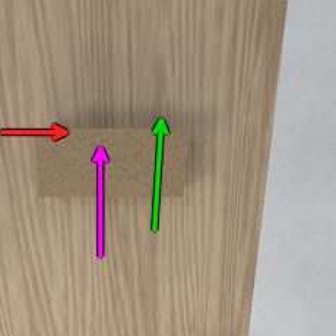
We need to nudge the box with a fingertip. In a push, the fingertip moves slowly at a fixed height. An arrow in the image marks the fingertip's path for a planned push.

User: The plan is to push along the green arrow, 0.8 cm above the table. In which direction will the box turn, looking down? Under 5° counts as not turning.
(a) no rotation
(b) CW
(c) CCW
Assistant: c
